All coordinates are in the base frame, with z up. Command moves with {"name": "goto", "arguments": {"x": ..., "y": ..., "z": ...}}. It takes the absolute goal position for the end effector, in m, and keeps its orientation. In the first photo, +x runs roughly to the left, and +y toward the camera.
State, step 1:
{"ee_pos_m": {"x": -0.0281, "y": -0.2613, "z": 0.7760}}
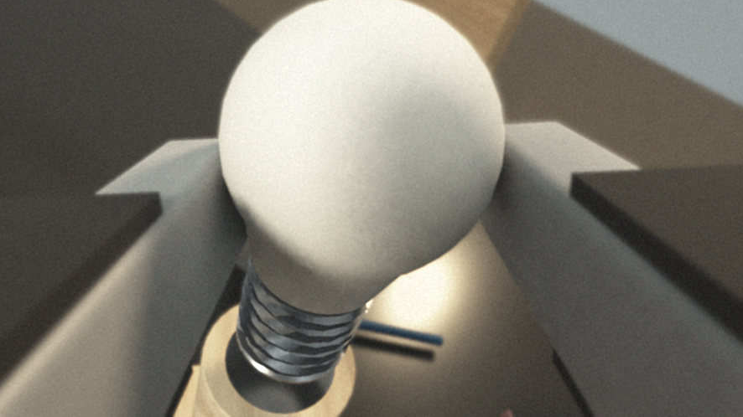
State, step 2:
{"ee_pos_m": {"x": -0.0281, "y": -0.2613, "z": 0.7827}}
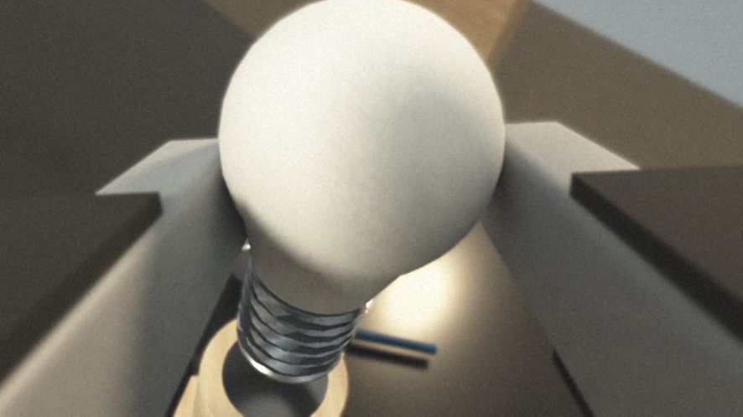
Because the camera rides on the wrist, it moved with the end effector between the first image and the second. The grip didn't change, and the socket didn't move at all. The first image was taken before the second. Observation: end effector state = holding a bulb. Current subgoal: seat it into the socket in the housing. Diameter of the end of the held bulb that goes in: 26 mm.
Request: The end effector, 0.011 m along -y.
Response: {"name": "goto", "arguments": {"x": -0.0281, "y": -0.2723, "z": 0.7827}}

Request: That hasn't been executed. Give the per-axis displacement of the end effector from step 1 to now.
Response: {"x": 0.0000, "y": 0.0000, "z": 0.0067}
